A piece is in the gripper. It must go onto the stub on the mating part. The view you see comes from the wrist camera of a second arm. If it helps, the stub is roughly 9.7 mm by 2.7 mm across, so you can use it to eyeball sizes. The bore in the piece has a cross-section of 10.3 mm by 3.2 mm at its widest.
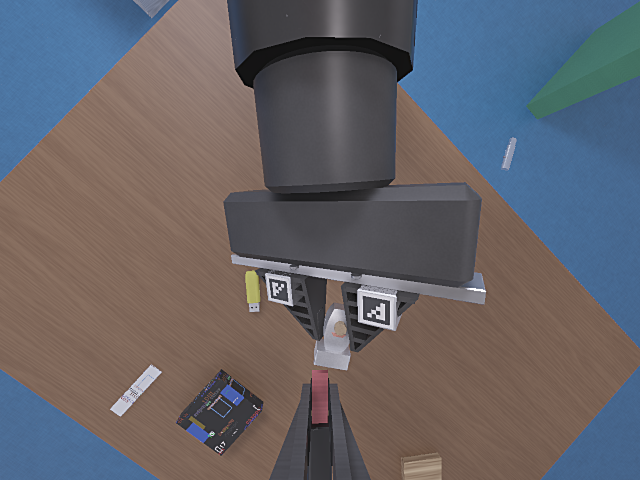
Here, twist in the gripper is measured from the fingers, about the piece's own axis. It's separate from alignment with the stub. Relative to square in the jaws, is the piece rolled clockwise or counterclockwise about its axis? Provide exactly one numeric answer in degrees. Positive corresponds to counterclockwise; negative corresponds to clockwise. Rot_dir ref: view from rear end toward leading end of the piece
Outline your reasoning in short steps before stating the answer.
Across its leading end, its midline runs from (313, 358) to (346, 363)
Square in the fingers, that would run from (315, 353) to (344, 368)
So it's rolled about 30° counterclockwise
=> 30
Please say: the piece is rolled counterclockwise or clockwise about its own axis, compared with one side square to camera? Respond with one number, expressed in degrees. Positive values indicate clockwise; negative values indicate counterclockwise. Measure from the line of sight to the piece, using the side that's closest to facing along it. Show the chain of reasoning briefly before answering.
Across its leading end, its midline runs from (313, 358) to (346, 363)
Square to the camera, that would run from (314, 356) to (346, 365)
So it's rolled about 11° counterclockwise
=> -11
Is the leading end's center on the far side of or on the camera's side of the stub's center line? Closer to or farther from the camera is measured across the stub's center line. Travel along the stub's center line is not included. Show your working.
Leading end at (329, 360), stub at (320, 371)
Gap along the axis ≈ 9.0 mm
Pushed straight on, it lands at (329, 374)
Its miss has a component of 3.0 px towards the camera
Scale that way ≈ 1.18 px/mm
Offset = 3.0 / 1.18 = 2.5 mm
=> Camera's side
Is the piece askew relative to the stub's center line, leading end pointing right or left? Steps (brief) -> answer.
Leading end at (329, 360)
30 mm back along its center line: (340, 313)
If it were straight, that would be at (330, 313)
The difference has a component of 10.1 px right
At about 1.76 px/mm, that's 10.1 / 1.76 = 5.7 mm
Its rear end leans asin(5.7 / 30) = 11° that way, so its leading end points left
=> Left
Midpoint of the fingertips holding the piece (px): (336, 341)
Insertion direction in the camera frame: [0.00, 0.99, 0.17]
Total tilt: 11°
